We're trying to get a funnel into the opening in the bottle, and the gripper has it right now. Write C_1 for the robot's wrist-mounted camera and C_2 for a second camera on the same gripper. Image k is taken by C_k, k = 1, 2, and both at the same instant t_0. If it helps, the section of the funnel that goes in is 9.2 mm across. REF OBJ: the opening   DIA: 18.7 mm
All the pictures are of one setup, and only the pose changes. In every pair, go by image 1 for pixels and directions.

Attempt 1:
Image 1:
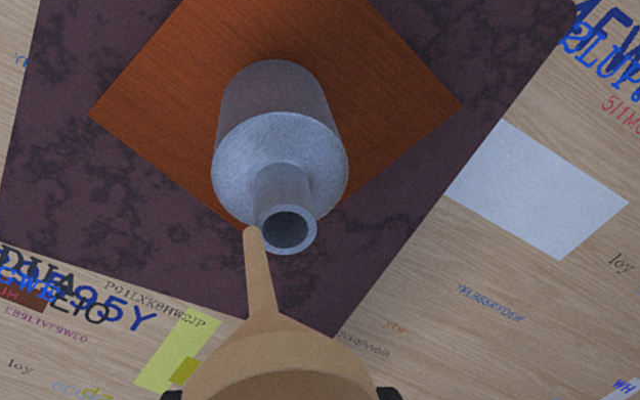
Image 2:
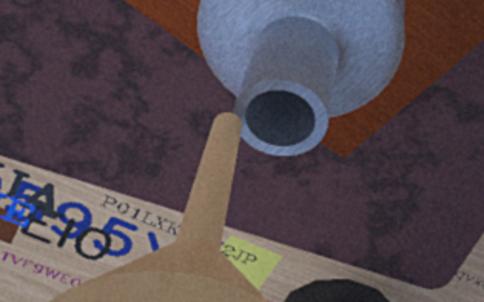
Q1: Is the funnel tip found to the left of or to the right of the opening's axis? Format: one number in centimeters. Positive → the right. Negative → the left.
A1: -1.32
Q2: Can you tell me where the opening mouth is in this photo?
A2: (285,230)
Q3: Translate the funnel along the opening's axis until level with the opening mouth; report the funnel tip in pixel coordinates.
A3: (251,229)

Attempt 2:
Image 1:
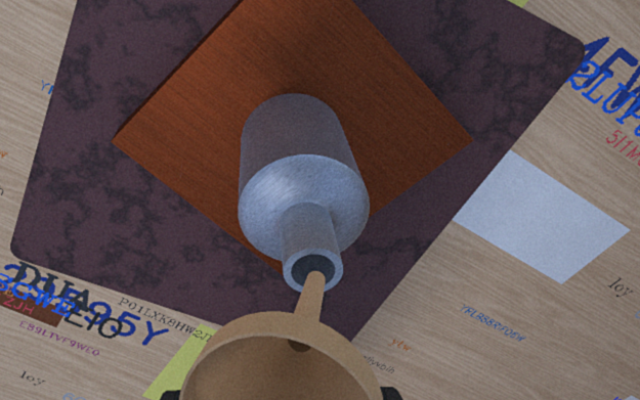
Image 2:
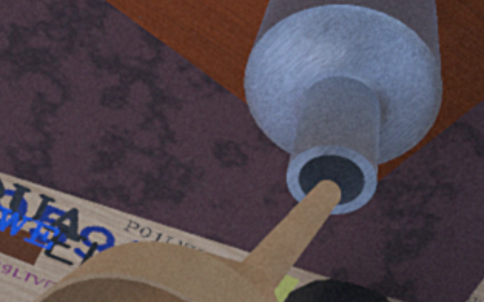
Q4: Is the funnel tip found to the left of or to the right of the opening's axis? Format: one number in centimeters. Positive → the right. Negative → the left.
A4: 0.06
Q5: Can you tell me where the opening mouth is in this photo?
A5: (313,271)
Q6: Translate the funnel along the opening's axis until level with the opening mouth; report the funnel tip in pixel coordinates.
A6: (313,264)

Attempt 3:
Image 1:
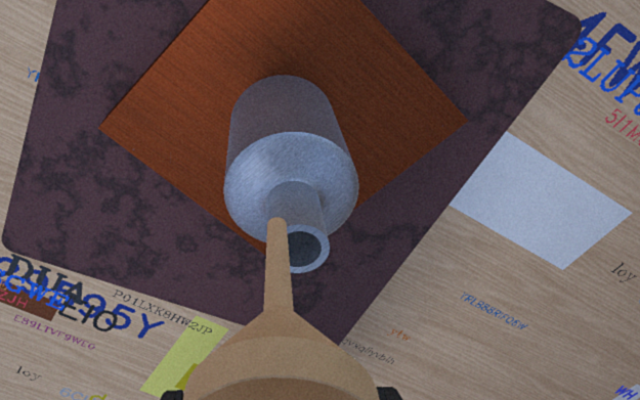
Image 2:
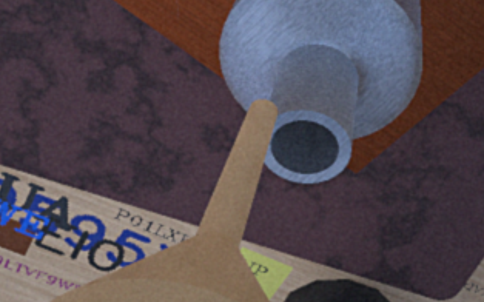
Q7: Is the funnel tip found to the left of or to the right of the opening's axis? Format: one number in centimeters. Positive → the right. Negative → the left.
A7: -0.76
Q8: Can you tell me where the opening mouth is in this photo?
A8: (298,249)
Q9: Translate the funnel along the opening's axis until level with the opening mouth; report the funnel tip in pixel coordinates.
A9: (276,221)

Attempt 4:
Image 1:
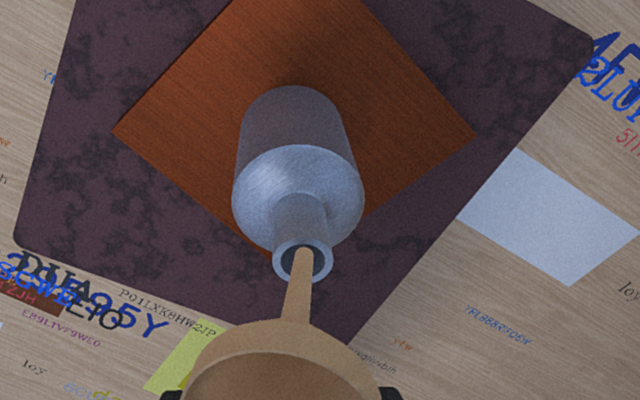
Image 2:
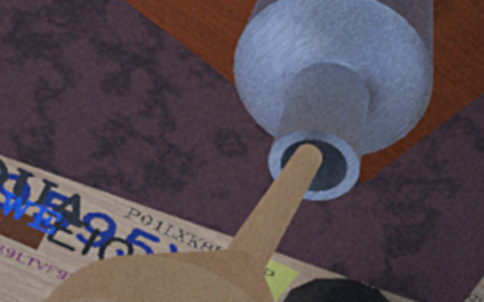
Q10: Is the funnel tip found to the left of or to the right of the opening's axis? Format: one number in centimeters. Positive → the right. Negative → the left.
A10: 0.09
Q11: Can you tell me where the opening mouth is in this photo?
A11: (302,261)
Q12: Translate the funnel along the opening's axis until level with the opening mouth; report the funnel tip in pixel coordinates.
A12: (303,246)
